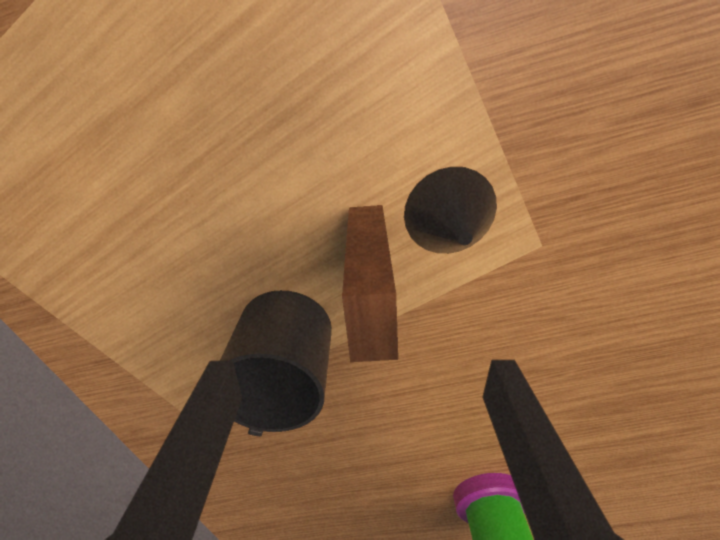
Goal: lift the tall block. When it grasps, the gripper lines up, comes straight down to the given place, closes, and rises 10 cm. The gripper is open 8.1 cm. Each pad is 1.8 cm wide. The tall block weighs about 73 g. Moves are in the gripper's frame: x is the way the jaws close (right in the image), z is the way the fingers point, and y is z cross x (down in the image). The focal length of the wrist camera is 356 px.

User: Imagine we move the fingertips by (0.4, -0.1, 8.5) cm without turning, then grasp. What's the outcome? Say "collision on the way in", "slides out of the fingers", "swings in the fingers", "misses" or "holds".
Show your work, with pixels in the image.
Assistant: Open fingertips: (292, 256) and (444, 255)
Their height above the table: 8.5 cm
Way in: clear.
The fingers overlap it by 3.2 cm from their tips.
Width at the pads: 2.5 cm
Once gripped, the pads press on it head-on.
Weight: about 73 g
Center of mass: (369, 269), 2.0 cm horizontally from the middle of where it's gripped
The pads can hold that.
Answer: holds

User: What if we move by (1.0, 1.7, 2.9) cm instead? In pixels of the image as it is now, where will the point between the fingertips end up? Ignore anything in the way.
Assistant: (385, 354)

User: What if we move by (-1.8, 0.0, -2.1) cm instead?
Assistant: (298, 438)
